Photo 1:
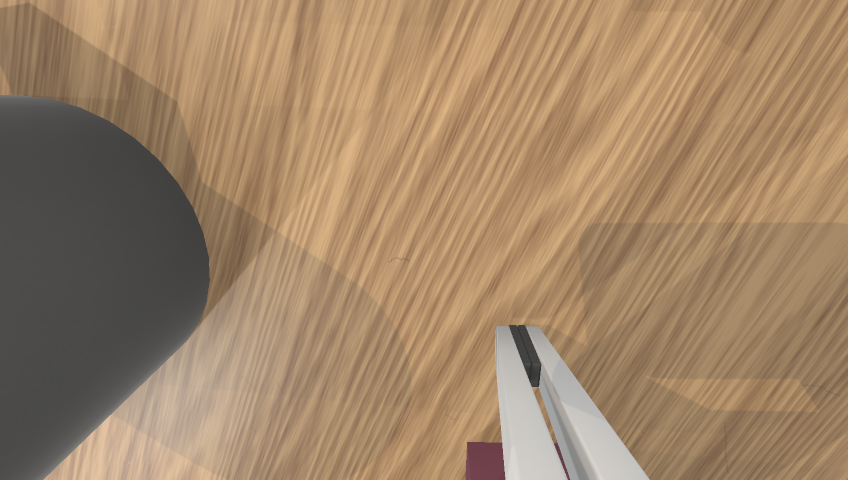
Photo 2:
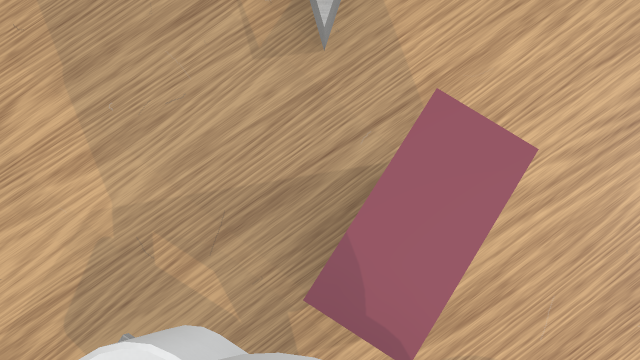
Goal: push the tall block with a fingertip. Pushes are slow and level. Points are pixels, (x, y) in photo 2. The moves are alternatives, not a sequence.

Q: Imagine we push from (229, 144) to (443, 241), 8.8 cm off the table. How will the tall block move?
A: It starts to tip over.

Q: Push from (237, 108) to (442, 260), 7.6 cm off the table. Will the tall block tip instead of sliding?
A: Yes.
